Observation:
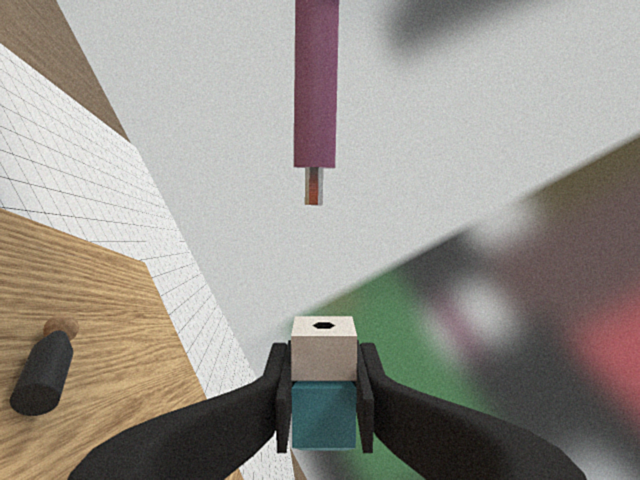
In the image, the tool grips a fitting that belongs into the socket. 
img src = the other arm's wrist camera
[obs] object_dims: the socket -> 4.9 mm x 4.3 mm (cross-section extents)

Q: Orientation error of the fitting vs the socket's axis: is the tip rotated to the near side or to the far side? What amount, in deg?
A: near side, 1 degree
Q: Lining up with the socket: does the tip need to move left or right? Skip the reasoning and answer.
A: right
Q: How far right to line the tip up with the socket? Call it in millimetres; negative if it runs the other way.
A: 2.3
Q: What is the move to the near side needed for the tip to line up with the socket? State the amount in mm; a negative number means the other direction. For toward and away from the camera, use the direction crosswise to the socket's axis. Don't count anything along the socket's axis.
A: 8.0
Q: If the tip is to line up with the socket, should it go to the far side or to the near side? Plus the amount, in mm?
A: near side, 8.0 mm
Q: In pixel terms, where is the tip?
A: [313, 205]
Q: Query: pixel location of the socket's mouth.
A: [323, 325]
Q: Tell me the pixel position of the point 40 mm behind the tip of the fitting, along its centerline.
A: [316, 24]
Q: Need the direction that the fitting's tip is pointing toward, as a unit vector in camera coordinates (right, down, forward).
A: [-0.02, 0.99, 0.11]
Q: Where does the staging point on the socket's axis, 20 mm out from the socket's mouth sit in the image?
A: [323, 235]
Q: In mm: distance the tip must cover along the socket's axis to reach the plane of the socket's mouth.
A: 26.2 mm
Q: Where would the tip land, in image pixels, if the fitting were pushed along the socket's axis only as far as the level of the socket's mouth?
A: [313, 314]
